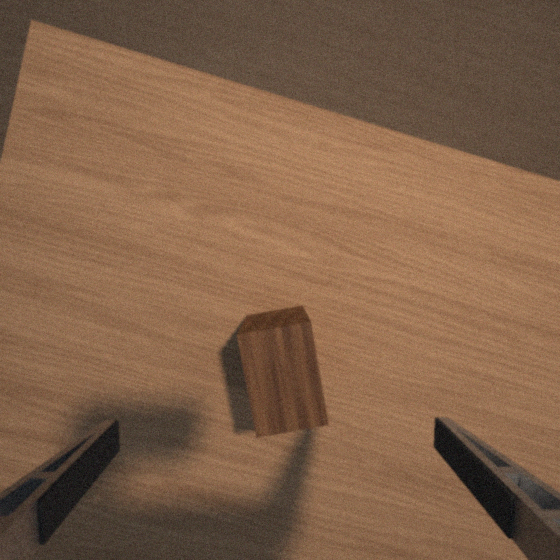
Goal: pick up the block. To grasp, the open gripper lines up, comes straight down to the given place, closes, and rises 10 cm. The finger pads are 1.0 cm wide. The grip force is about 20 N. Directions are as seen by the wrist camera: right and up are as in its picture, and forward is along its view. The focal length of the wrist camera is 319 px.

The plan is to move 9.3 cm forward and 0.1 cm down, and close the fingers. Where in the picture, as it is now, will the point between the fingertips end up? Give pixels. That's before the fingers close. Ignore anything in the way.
[278, 361]

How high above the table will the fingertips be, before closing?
1.1 cm

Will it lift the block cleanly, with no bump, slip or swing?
Yes

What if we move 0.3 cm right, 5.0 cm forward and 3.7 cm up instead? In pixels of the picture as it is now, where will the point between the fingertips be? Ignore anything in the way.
[285, 305]

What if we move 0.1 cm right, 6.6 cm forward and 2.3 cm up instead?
[280, 329]

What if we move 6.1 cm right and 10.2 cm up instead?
[469, 113]

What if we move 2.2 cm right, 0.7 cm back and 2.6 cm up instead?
[352, 358]

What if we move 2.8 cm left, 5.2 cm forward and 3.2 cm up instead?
[221, 314]

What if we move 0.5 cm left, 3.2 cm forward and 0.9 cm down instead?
[266, 419]

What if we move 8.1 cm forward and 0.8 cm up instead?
[278, 351]

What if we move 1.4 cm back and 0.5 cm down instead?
[277, 474]
